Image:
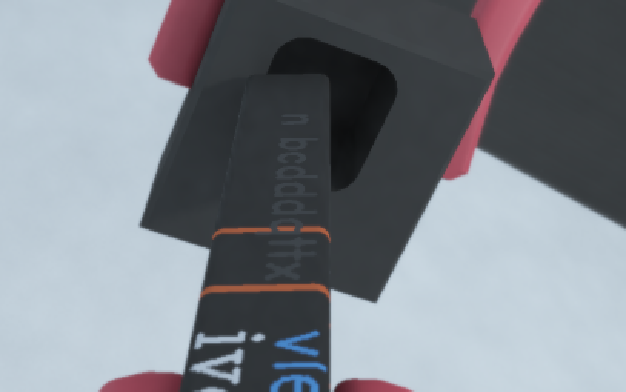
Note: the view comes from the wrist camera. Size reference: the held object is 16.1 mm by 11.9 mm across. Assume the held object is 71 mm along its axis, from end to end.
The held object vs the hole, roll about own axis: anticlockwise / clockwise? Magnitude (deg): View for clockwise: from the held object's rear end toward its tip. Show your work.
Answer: Across its tip, its midline runs from [252, 124] to [324, 123]
Matched to the hole, that would run from [255, 111] to [322, 136]
So it's rolled about 23° anticlockwise
Final answer: 23° anticlockwise
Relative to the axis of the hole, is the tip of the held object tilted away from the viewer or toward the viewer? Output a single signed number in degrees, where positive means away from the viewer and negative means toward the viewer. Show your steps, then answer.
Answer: If it were straight, the held object would be seen about 29° from end-on
It's seen about 24° from end-on
Its rear end leans 29 - 24 = 5° toward the viewer, so its tip points away from the viewer
Final answer: 5
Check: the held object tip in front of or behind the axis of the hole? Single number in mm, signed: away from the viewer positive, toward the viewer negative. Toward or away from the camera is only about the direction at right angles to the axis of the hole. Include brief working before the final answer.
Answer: Tip at [288, 123], hole at [317, 117]
Gap along the axis ≈ 1.2 mm
Pushed straight in, it lands at [289, 120]
Its miss has a component of 4.4 px away from the viewer
Scale that way ≈ 6.03 px/mm
Offset = 4.4 / 6.03 = 0.7 mm
Final answer: 0.7
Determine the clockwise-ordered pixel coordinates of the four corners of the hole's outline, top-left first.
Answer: [286, 27], [407, 73], [346, 199], [229, 159]
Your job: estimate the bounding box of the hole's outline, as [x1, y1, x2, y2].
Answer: [229, 27, 407, 199]
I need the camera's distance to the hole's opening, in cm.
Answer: 14.6 cm
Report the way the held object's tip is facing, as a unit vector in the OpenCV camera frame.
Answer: [-0.06, -0.30, 0.95]
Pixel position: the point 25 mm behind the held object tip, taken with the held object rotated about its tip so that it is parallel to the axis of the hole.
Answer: [280, 222]
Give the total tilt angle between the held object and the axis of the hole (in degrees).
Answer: 4
